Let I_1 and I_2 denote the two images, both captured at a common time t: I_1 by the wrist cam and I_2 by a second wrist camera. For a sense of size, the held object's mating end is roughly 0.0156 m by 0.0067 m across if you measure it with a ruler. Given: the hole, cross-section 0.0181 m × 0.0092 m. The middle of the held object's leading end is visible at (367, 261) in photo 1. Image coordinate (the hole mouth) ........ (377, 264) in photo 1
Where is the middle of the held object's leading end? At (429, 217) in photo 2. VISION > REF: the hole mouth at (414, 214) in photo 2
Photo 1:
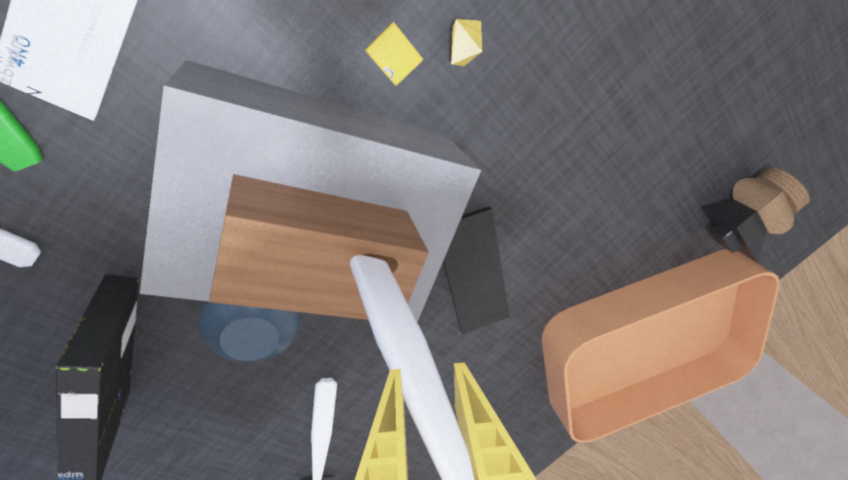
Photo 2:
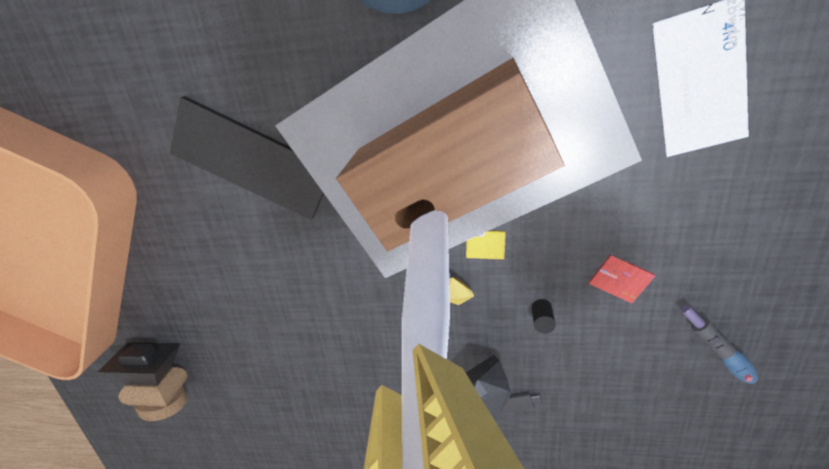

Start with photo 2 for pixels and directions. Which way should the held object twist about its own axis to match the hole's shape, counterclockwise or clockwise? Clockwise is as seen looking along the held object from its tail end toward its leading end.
counterclockwise

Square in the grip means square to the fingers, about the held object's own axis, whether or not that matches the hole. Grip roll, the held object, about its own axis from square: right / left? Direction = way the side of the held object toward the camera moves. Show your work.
Across its leading end, its midline runs from (419, 222) to (439, 213)
Square in the fingers, that would run from (422, 225) to (436, 209)
So it's rolled about 24° right
Answer: right

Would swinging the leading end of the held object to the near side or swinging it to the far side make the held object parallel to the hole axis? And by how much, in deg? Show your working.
If it were straight, the held object would be seen about 27° from end-on
It's seen about 32° from end-on
Its tail end leans 32 - 27 = 5° to the far side, so its leading end points to the near side
Answer: 5 deg to the far side

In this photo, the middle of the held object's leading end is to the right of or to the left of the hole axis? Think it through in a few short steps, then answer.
Leading end at (429, 217), hole at (414, 214)
Gap along the axis ≈ 3.6 mm
Pushed straight in, it lands at (430, 213)
Its miss has a component of 14.7 px right
Scale that way ≈ 2.43 px/mm
Offset = 14.7 / 2.43 = 6.0 mm
Answer: right

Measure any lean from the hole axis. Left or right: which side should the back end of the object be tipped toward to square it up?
Left

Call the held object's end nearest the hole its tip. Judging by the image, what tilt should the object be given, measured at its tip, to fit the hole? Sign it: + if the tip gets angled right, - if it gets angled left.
6°

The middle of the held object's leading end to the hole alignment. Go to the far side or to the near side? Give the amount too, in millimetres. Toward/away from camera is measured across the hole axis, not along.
2.1 mm to the far side

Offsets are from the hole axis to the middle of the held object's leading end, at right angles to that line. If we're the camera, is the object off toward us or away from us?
toward us
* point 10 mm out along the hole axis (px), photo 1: (381, 277)
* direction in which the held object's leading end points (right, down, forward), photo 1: [-0.28, -0.38, 0.88]
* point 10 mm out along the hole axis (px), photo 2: (411, 225)
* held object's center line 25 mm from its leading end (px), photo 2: (427, 254)
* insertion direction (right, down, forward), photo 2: [0.13, -0.47, 0.87]
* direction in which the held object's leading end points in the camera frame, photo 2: [0.05, -0.56, 0.83]
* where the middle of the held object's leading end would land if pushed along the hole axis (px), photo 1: (366, 256)

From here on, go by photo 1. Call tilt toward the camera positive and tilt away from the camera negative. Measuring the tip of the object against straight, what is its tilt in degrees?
-7°

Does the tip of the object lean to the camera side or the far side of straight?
It leans to the far side, by 7°.
